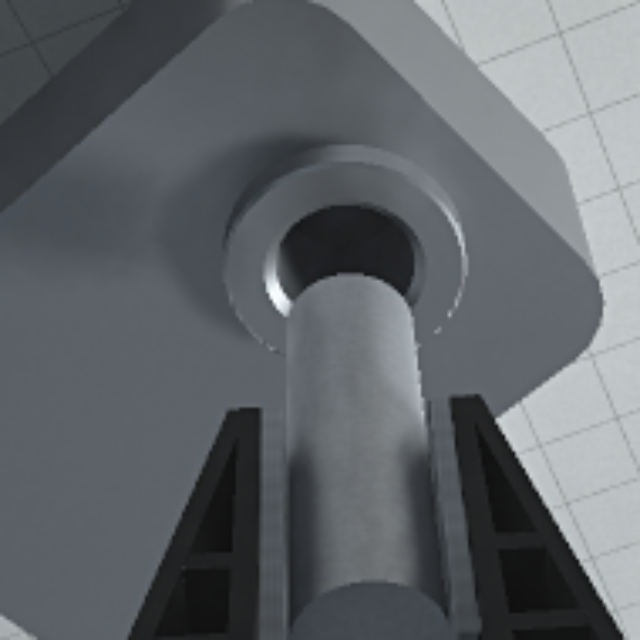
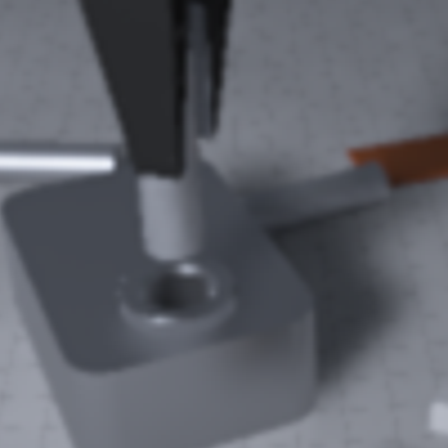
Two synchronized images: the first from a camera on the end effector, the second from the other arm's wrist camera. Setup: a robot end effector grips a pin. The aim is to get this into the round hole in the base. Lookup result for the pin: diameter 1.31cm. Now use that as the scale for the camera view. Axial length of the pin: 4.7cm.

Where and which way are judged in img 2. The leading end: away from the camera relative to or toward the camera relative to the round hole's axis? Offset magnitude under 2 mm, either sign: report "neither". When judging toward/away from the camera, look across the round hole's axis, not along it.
neither
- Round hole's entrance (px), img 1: (345, 271)
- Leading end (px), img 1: (349, 328)
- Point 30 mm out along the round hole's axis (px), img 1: (356, 436)
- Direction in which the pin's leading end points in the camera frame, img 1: [-0.11, -0.57, 0.81]
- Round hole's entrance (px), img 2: (178, 286)
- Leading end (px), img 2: (174, 243)
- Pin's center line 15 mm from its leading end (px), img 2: (170, 185)
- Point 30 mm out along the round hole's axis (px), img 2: (168, 170)
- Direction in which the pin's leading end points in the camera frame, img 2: [0.01, 0.87, 0.50]
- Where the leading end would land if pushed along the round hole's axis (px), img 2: (178, 286)
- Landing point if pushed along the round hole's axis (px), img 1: (345, 271)
